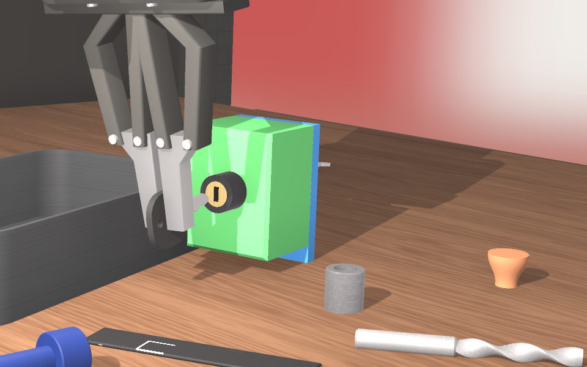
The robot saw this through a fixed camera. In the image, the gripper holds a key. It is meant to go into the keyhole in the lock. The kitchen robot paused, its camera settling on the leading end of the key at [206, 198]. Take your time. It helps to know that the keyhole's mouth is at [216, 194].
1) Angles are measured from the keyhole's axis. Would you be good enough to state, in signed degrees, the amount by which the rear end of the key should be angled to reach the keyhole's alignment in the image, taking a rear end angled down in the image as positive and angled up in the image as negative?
-7°
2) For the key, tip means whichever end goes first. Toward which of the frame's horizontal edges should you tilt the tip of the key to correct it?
Toward the bottom edge
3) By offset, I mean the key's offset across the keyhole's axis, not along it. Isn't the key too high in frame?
No
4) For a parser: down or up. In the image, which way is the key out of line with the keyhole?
down
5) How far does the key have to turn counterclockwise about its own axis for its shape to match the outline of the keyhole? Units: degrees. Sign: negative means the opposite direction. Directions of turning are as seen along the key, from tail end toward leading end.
-4
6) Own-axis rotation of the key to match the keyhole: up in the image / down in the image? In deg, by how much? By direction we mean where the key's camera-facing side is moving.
down, 4°
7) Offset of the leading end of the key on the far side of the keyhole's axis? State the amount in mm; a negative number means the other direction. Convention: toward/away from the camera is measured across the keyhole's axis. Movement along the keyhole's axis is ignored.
-0.3
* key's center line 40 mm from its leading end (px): [158, 222]
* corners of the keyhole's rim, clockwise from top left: [213, 186], [218, 187], [218, 202], [213, 201]
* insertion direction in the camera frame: [0.51, -0.14, 0.85]
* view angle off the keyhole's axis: 36°
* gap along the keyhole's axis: 9.1 mm
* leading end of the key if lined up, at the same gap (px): [205, 196]
